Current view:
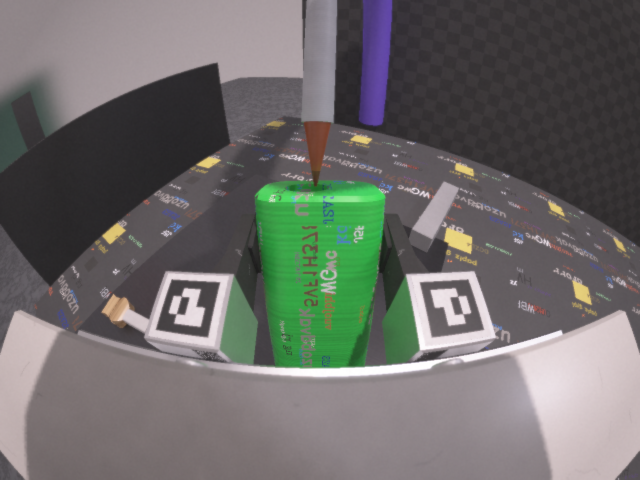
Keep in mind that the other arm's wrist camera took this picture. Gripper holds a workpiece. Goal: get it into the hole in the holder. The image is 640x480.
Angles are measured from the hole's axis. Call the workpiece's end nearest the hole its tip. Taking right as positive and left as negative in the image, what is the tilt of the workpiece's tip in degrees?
-2°

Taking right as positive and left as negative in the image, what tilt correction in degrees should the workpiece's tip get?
2°

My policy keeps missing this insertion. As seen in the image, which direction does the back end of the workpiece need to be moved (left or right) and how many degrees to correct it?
Left, 2 degrees

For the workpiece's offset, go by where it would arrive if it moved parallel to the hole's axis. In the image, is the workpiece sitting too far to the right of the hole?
Yes

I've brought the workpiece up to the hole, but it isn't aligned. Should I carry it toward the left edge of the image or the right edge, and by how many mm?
The left edge, 2.3 mm

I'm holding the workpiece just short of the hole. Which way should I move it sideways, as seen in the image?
Left.
